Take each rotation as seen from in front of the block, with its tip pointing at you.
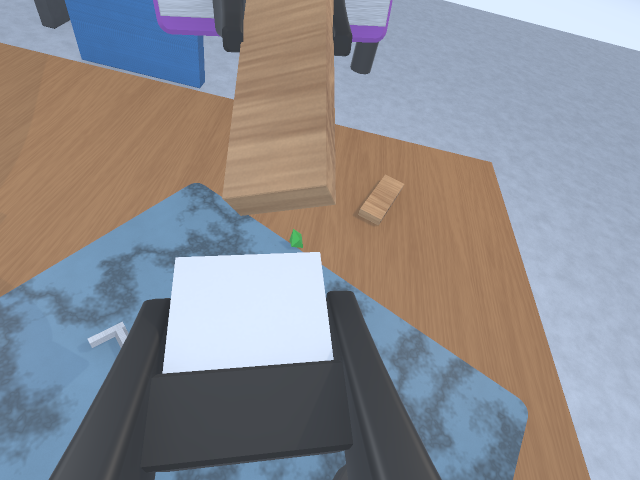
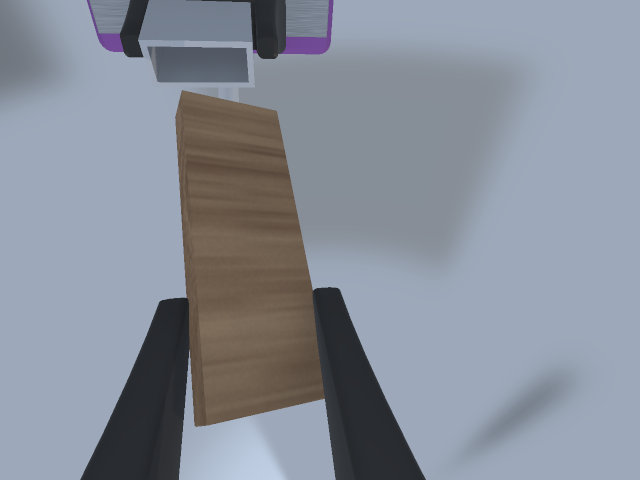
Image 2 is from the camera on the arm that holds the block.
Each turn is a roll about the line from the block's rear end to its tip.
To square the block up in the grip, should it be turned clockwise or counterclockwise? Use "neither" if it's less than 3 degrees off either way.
Clockwise
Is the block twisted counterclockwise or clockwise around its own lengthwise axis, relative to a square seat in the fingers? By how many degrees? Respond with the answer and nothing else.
Counterclockwise, 22 degrees
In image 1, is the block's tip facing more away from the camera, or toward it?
Toward
